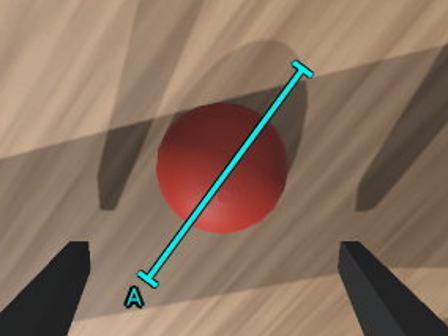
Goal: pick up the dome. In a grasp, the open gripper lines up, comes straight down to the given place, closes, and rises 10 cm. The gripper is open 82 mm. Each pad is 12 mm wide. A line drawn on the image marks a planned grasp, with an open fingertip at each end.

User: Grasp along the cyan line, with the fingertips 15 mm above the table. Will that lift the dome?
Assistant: No
